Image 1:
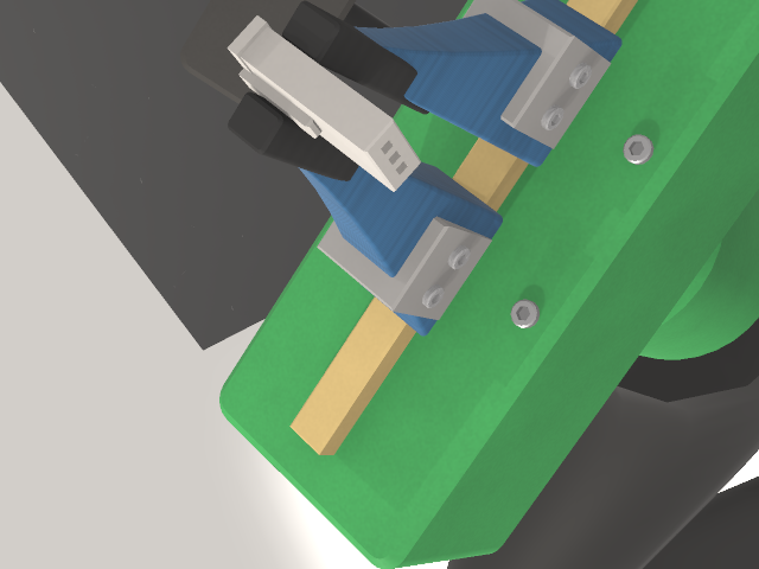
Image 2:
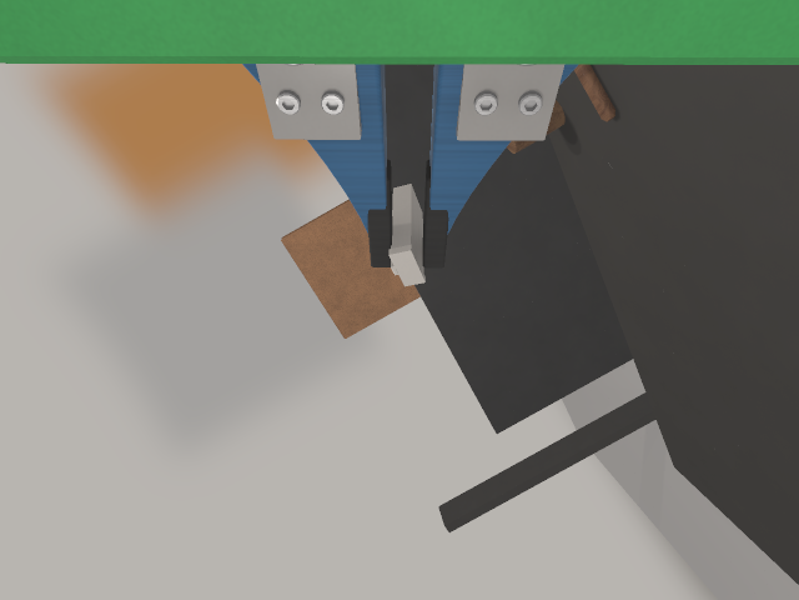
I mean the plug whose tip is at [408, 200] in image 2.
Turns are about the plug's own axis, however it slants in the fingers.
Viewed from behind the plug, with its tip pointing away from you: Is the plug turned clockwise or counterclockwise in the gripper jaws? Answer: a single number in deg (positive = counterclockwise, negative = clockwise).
18
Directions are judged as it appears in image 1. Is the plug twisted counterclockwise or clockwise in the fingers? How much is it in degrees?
clockwise, 18 degrees
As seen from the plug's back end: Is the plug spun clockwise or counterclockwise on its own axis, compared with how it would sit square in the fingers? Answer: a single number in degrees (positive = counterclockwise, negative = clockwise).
18
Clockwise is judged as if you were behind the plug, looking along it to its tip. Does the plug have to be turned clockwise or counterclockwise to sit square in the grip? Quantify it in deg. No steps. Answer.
clockwise, 18 degrees
